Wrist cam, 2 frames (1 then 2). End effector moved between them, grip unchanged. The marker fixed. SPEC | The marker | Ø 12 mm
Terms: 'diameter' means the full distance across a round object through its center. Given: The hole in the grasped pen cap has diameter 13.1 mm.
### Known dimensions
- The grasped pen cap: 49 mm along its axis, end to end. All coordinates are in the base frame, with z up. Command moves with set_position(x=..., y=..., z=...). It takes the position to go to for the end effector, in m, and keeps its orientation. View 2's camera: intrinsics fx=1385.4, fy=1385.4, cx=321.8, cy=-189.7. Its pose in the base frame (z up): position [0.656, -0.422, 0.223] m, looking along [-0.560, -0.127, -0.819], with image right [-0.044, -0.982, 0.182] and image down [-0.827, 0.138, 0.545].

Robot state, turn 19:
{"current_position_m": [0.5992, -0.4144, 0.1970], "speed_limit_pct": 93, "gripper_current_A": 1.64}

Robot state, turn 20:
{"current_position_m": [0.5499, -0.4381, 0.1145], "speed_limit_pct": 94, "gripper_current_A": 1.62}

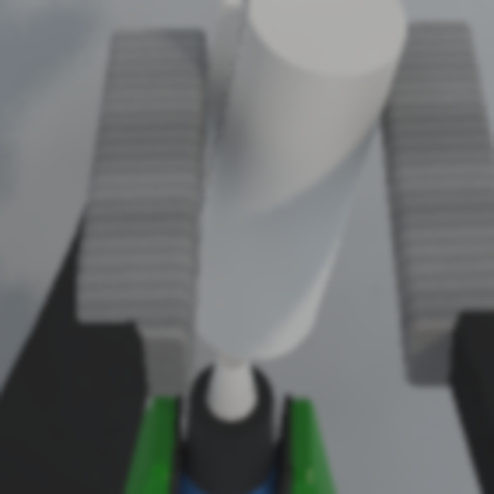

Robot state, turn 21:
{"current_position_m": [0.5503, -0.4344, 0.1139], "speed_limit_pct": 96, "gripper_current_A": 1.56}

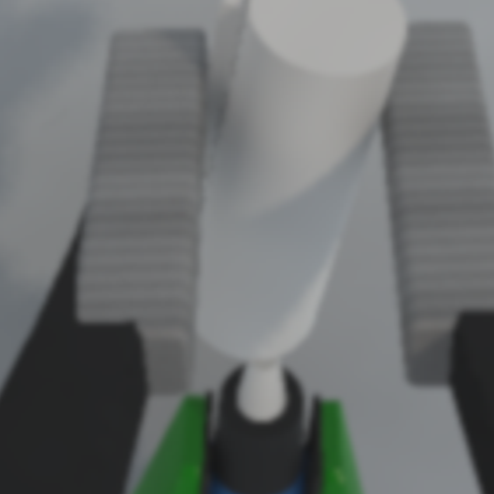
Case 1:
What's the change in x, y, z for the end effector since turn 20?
[0.0004, 0.0037, -0.0006]
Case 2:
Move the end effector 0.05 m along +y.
set_position(x=0.5503, y=-0.3844, z=0.1139)
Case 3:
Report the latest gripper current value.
1.56 A
